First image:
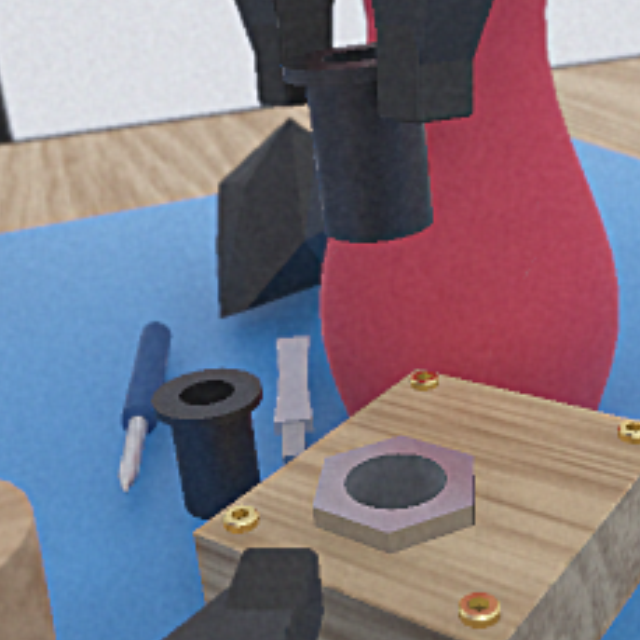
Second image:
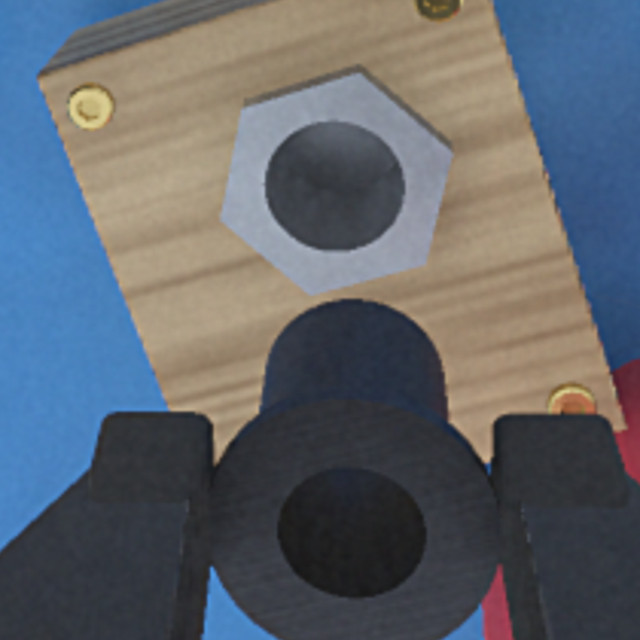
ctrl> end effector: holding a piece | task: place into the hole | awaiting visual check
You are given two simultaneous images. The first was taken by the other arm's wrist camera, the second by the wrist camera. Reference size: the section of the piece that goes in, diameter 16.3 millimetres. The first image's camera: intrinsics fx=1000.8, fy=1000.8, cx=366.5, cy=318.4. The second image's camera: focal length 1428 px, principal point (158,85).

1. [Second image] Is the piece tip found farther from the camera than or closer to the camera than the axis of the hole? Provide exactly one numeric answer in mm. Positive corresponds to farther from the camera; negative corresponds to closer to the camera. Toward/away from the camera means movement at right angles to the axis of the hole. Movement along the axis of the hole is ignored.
2.8
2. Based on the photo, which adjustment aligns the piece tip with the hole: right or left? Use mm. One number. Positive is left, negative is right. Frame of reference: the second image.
3.7
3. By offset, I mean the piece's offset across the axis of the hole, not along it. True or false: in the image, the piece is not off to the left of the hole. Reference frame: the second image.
True
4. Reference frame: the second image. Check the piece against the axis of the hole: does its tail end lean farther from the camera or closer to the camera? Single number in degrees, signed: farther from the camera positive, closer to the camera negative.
-2
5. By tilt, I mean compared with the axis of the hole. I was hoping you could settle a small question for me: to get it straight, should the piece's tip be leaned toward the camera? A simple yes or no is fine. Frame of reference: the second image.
Yes
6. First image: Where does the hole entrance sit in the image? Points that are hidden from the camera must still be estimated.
(395,480)
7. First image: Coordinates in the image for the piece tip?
(379,224)
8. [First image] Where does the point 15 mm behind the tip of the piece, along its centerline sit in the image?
(367,125)
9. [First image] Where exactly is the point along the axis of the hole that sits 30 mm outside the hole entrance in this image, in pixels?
(382,308)
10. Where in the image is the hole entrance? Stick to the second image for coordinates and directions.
(334,187)
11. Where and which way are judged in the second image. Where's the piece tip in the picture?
(354,381)
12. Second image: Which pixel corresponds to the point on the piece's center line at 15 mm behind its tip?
(352,465)
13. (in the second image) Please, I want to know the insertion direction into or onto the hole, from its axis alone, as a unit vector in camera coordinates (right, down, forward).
[0.16, -0.29, 0.95]
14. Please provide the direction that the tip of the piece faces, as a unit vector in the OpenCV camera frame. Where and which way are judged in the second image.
[0.14, -0.26, 0.96]
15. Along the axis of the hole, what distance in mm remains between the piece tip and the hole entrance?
41.7 mm
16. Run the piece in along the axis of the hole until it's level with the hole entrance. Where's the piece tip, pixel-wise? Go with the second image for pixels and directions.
(363,212)
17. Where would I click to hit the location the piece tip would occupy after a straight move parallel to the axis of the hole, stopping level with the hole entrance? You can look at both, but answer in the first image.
(397,464)
